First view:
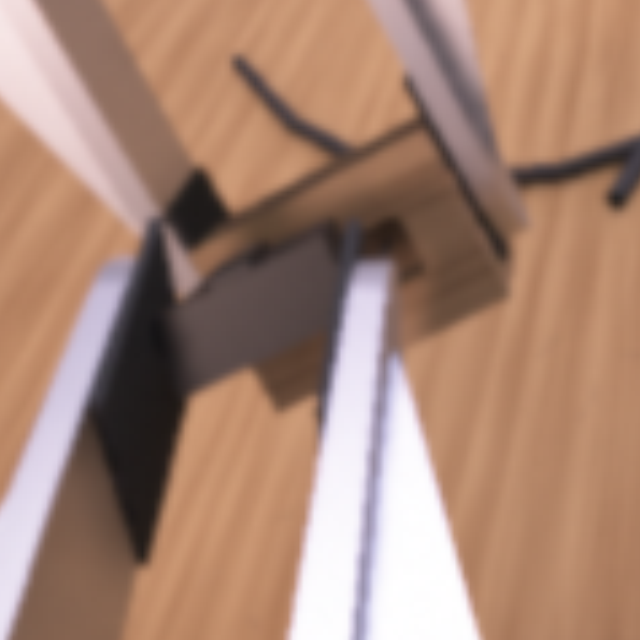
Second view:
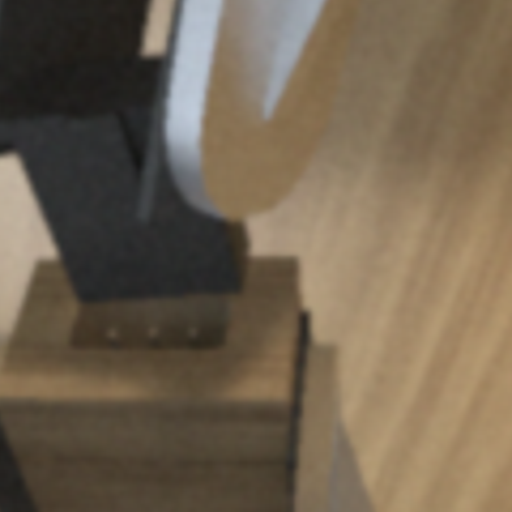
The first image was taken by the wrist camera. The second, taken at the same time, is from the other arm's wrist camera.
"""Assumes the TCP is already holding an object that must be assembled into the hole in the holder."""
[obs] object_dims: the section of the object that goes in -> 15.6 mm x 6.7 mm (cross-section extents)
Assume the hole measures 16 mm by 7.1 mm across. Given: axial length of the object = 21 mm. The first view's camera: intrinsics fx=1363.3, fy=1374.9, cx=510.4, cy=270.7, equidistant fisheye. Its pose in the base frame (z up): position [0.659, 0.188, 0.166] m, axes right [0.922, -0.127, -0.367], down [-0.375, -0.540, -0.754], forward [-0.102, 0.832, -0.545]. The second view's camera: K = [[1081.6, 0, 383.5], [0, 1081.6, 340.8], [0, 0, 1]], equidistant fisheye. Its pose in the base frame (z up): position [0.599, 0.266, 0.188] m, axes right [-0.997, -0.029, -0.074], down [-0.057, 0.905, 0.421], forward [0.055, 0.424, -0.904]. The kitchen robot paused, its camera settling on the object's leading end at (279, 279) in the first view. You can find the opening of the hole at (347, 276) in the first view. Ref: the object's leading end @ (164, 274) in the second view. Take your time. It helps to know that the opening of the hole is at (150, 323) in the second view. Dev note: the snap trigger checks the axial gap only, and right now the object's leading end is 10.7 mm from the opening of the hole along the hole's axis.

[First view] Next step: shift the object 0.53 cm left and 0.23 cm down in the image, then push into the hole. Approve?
No. That move goes the wrong way. Tilt the object's back end 4° left and 4° down in the image, pivoting on its leading end. Move the object 0.53 cm right and 0.23 cm down in the image. Then guide it straight in.

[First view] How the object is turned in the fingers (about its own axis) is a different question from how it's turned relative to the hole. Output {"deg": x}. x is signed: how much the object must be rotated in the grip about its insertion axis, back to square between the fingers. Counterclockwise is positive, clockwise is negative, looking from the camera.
{"deg": -27}

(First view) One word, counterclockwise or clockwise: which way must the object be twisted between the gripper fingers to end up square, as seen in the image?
clockwise
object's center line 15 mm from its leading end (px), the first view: (259, 306)
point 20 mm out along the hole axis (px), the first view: (318, 327)
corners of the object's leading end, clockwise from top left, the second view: (91, 254), (252, 243), (244, 296), (76, 306)
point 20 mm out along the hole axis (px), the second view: (117, 162)
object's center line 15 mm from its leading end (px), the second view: (121, 144)
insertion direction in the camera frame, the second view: [0.00, 0.69, 0.72]
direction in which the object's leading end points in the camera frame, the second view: [0.10, 0.66, 0.75]
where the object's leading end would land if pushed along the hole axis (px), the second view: (180, 355)
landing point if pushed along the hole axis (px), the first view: (297, 255)
